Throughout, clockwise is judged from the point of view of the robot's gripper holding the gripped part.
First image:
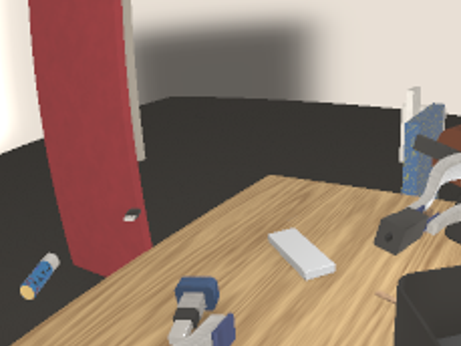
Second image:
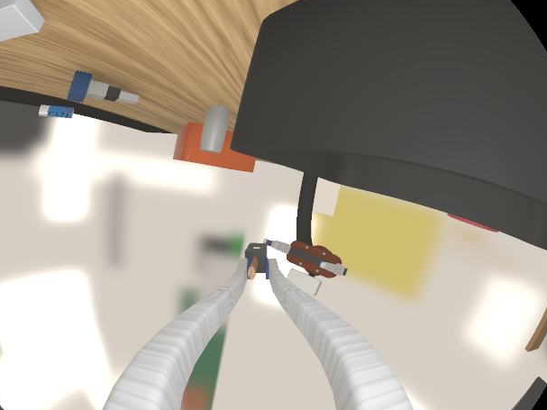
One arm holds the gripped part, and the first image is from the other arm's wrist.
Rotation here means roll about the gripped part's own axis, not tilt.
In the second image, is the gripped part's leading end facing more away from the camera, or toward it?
away
